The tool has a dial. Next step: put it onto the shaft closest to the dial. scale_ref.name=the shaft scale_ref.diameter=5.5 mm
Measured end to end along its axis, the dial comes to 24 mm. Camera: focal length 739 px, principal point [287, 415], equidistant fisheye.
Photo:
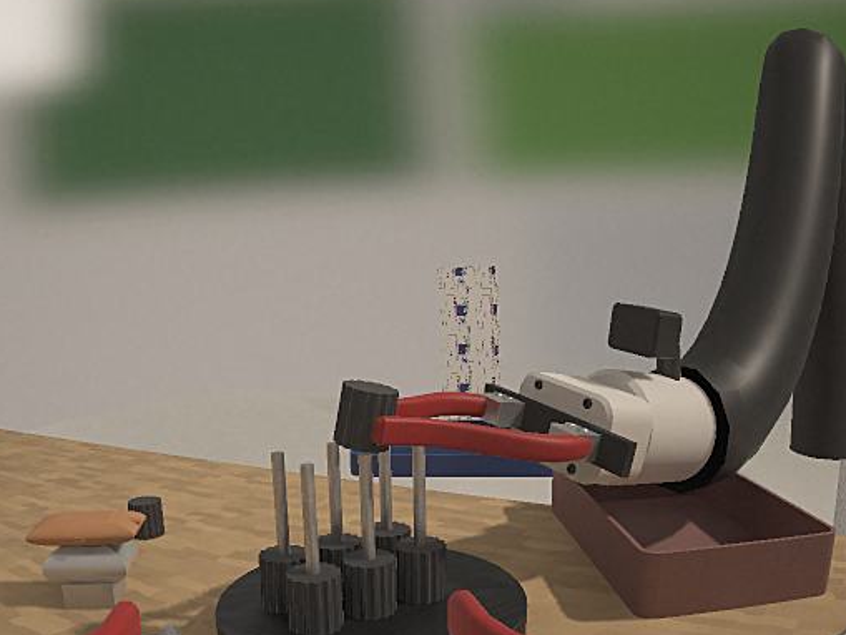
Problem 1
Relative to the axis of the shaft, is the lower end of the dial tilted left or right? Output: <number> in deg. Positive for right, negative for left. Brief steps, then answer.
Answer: Lower end at [360, 444]
20 mm back along its center line: [369, 396]
If it were straight, that would be at [358, 394]
The difference has a component of 10.8 px right
At about 2.54 px/mm, that's 10.8 / 2.54 = 4.3 mm
Its rear end leans asin(4.3 / 20) = 12° that way, so its lower end points left
Final answer: -12
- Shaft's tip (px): [365, 454]
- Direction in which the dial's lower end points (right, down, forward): [-0.15, 0.96, 0.25]
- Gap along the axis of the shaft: 4.2 mm
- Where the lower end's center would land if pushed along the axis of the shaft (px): [361, 454]
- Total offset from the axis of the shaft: 1.7 mm
